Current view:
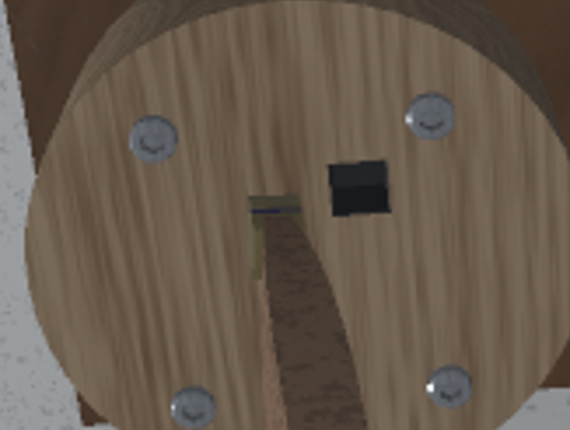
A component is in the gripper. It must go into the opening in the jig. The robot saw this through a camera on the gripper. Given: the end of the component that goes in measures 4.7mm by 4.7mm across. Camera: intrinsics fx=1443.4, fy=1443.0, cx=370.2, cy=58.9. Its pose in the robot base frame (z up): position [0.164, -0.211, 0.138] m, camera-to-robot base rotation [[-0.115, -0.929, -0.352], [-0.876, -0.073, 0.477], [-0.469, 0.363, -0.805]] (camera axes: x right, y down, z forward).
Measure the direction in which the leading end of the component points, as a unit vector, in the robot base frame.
[-0.08, 0.59, -0.80]

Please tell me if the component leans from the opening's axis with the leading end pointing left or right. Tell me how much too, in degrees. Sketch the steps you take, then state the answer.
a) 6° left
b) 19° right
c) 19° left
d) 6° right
Leading end at (272, 217)
30 mm back along its center line: (299, 363)
If it were straight, that would be at (256, 403)
The difference has a component of 42.1 px right
At about 13.24 px/mm, that's 42.1 / 13.24 = 3.2 mm
Its rear end leans asin(3.2 / 30) = 6° that way, so its leading end points left
Answer: a

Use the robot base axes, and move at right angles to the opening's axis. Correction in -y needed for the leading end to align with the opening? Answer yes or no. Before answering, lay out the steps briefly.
Move right ≈ 8.3 mm, along [-0.15, -0.86, -0.49]
Move away from the camera ≈ -1.0 mm, along [-0.99, 0.14, 0.06]
y: 8.3 × -0.86 + -1.0 × 0.14 = -7.3 mm
Answer: Yes

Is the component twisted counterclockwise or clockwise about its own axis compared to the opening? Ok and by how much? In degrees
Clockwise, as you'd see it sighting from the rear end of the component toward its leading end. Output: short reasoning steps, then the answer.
Across its leading end, its midline runs from (247, 217) to (297, 217)
Matched to the opening, that would run from (247, 220) to (297, 214)
So it's rolled about 7° clockwise
Answer: 7° clockwise

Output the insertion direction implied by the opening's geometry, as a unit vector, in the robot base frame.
[0.02, 0.49, -0.87]

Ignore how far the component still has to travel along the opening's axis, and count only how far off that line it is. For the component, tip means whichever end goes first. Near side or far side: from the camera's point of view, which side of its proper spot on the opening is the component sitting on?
Far side

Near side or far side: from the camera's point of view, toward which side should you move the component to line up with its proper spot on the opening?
Near side

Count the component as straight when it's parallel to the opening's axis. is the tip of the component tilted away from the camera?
yes
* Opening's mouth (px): (359, 188)
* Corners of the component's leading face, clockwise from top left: (248, 194), (297, 193), (296, 240), (247, 241)
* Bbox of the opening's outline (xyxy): [329, 161, 389, 215]
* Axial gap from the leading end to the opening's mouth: 4.5 mm
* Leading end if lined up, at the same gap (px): (360, 209)
